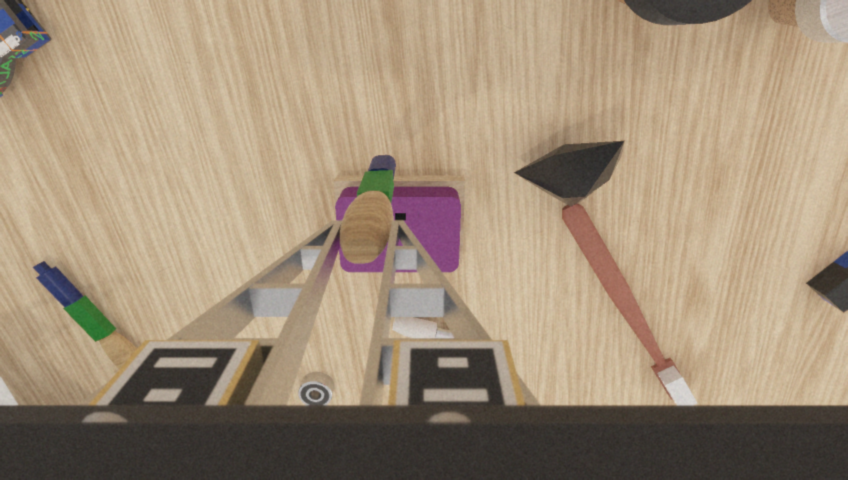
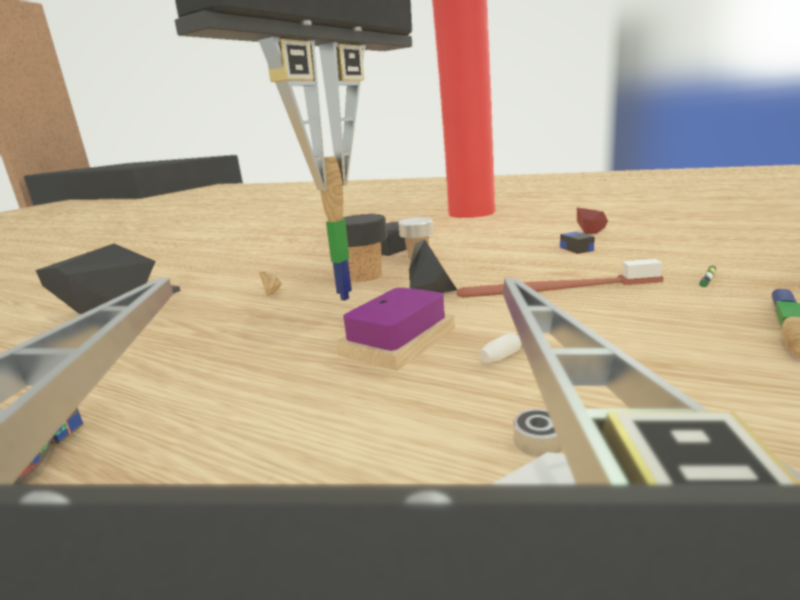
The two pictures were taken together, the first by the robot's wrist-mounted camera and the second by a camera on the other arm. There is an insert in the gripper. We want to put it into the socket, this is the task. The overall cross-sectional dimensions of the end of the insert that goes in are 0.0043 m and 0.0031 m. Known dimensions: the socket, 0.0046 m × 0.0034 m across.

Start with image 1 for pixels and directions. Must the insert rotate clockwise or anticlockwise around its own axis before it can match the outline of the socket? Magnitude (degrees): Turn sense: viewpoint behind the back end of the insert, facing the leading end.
Clockwise, 3 degrees
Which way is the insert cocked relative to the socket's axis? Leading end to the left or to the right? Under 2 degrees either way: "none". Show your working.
Leading end at (384, 161)
50 mm back along its center line: (372, 206)
If it were straight, that would be at (370, 205)
The difference has a component of 2.4 px to the right
At about 3.56 px/mm, that's 2.4 / 3.56 = 0.7 mm
Its back end leans asin(0.7 / 50) = 1° that way, so its leading end points to the left
So: none
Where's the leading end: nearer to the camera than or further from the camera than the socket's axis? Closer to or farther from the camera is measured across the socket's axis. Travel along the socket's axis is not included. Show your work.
Image 1: leading end at (384, 161), socket at (400, 216)
Image 2: leading end at (345, 299), socket at (383, 301)
Let g be the gap along the axis, d the offset away from image 1's camera, and s the offset to the right in image 1
s ≈ -10.7 mm
In image 1 it looks -20.4 mm out along the axis: 0.37 g + 0.93 d + 0.07 s = -20.4
In image 2 it looks 3.7 mm out along the axis: 0.94 g - 0.27 d + 0.2 s = 3.7
Solving: g = 0.1 mm, d = -21.2 mm
So: Nearer
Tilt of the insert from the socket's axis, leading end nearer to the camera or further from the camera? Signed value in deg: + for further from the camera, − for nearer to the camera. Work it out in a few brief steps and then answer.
If it were straight, the insert would be seen about 15° from end-on
It's seen about 15° from end-on
Its back end leans 15 - 15 = 0°
So: 0
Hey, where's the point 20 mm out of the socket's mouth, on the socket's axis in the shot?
(397, 236)
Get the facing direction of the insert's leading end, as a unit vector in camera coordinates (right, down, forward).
[-0.01, -0.42, 0.91]
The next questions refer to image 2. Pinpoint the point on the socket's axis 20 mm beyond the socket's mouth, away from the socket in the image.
(379, 267)
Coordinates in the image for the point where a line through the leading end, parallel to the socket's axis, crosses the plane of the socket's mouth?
(345, 299)
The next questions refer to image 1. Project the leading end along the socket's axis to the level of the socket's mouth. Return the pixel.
(384, 161)
